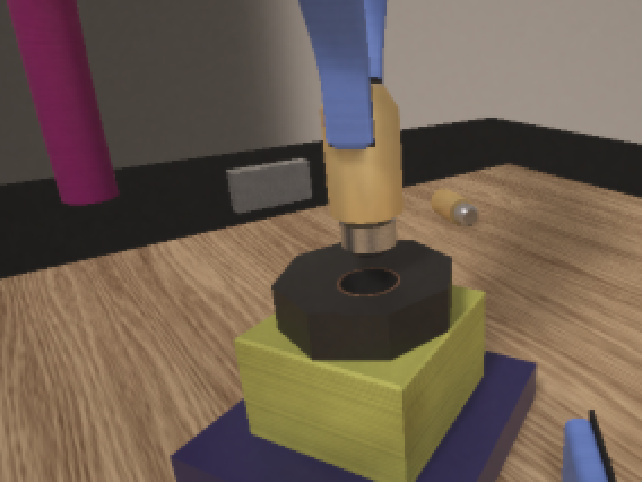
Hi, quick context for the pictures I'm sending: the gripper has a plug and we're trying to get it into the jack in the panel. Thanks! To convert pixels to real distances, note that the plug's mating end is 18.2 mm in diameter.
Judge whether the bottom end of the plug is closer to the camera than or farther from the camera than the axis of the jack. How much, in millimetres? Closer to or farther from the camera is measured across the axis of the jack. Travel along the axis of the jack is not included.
7 mm farther

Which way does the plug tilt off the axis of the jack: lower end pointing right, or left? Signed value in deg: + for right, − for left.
0

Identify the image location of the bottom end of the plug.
(369,250)

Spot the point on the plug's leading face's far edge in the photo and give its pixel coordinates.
(369,242)

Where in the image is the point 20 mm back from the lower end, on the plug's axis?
(365,193)

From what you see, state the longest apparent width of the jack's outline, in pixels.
58

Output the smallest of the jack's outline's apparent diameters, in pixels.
26

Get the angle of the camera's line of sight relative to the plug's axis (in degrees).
67

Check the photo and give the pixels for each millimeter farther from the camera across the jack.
1.4

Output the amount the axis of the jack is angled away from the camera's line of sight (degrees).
63

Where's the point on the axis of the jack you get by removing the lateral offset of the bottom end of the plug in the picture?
(367,258)

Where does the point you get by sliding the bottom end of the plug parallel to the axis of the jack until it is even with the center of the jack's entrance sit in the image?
(371,271)

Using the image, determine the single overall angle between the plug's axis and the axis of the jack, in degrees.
0
